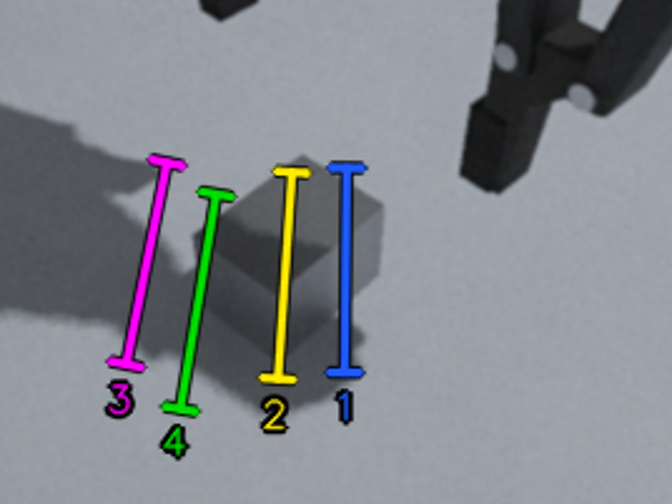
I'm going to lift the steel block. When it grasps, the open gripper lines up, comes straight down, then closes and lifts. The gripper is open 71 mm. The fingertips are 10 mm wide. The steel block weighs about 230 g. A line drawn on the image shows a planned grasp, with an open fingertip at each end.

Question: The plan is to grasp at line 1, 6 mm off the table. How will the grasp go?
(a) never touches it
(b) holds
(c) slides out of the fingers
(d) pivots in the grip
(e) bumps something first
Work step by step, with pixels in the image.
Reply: Open fingertips: [344, 372] and [346, 167]
Way in: clear.
The fingers overlap it by 21 mm from their tips.
They meet a corner or a slope.
That's too steep for friction to hold.
Answer: c
